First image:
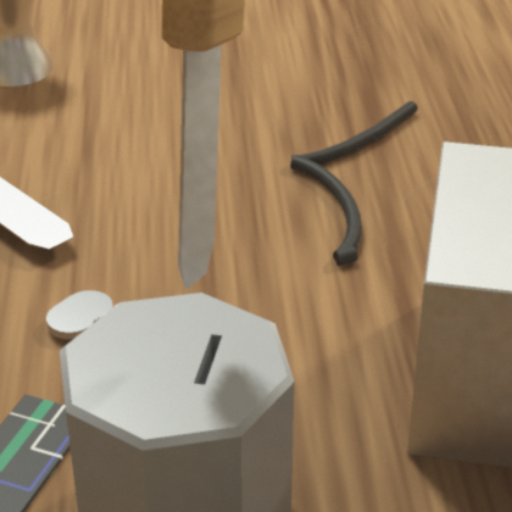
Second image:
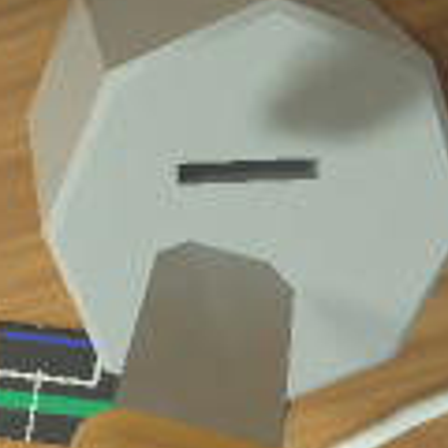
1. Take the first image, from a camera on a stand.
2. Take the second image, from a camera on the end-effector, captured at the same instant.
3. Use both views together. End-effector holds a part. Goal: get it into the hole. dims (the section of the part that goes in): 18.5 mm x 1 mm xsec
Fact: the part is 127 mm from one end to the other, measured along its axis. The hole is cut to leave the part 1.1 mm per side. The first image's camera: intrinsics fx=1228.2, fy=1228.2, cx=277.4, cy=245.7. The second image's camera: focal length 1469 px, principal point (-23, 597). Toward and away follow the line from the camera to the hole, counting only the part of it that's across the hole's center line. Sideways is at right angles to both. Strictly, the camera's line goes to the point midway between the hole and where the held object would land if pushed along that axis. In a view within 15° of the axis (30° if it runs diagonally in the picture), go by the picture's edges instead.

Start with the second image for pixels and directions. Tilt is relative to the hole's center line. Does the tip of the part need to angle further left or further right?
Further left
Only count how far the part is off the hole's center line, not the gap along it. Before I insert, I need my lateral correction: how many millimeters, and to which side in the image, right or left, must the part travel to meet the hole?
7.1 mm, right
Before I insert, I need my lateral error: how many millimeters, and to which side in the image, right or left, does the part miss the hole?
7.1 mm, left
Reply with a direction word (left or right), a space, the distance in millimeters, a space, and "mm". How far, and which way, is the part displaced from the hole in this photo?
left 7.1 mm
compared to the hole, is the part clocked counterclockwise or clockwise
clockwise
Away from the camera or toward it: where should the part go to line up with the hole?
Toward it
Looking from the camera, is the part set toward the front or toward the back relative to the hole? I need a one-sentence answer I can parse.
It is set toward the back.
